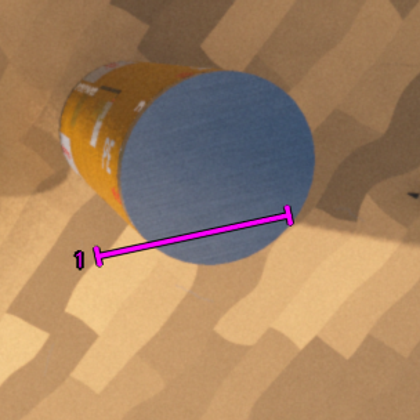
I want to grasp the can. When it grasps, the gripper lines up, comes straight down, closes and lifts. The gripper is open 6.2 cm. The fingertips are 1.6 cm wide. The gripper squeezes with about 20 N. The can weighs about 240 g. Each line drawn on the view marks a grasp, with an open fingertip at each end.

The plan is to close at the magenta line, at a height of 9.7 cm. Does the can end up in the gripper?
No.
